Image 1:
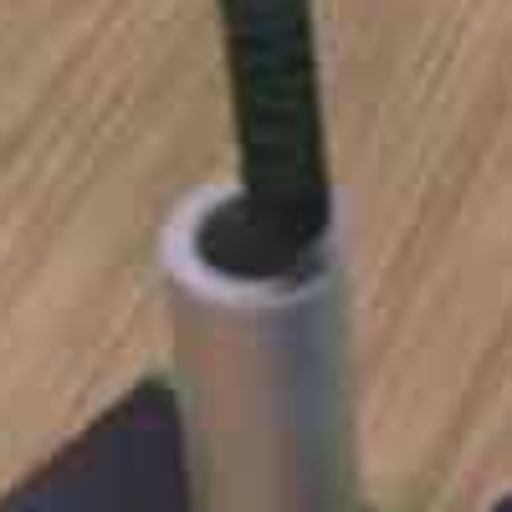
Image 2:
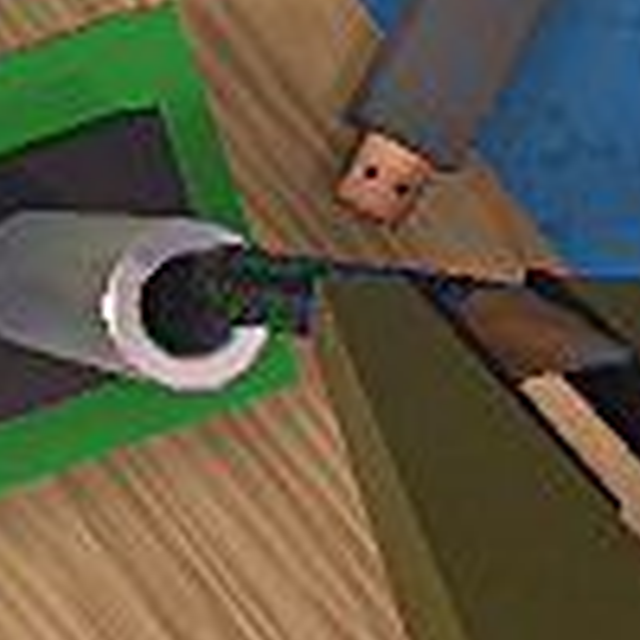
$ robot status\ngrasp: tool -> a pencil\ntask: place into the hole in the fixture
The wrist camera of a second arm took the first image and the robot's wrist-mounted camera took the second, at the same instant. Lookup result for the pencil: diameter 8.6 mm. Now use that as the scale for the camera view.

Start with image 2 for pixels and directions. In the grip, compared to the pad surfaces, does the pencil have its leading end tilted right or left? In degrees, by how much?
0°
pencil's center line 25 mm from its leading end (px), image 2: x=299, y=296
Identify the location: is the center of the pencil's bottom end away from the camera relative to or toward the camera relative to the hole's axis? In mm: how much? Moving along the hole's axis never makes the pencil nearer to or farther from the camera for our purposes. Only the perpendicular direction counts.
3 mm away
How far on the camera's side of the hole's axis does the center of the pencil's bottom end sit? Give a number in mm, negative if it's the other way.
-3
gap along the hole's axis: 2 mm
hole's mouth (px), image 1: x=253, y=236
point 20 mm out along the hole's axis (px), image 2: x=258, y=317
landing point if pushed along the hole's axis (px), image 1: x=291, y=245
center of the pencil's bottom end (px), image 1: x=290, y=227
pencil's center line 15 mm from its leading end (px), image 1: x=276, y=107
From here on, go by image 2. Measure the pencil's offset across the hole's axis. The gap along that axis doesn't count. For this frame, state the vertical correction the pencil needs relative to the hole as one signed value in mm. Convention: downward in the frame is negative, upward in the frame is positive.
-3 mm
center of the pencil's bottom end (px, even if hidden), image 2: x=226, y=282
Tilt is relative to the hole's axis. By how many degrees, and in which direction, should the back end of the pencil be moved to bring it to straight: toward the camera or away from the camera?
4°, away from the camera
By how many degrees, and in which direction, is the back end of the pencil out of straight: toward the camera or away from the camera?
4°, toward the camera
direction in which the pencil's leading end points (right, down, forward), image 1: [0.05, 0.75, 0.66]
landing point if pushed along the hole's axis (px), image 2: x=219, y=281
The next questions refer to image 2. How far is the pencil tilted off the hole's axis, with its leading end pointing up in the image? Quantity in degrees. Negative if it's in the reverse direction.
1
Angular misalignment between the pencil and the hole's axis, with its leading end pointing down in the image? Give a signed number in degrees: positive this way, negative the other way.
-1
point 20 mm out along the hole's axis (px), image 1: x=240, y=83
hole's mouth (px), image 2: x=191, y=305
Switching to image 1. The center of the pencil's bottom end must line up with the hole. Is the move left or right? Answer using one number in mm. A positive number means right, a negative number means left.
-4
